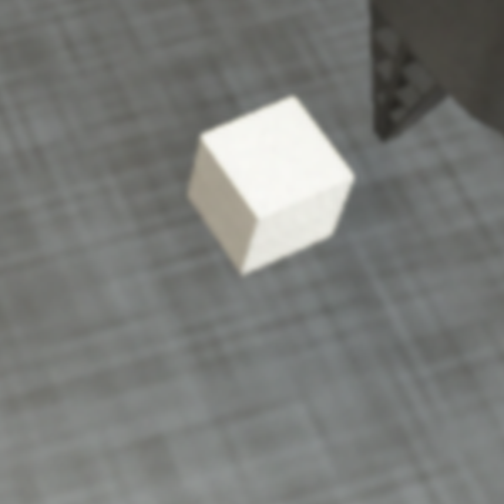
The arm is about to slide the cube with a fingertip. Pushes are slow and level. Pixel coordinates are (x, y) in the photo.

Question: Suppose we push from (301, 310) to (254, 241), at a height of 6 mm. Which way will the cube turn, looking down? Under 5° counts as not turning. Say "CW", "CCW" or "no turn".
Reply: CW

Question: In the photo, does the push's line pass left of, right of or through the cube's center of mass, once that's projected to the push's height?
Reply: Left of it

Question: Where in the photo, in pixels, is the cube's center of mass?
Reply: (267, 186)

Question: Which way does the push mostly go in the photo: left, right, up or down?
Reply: up
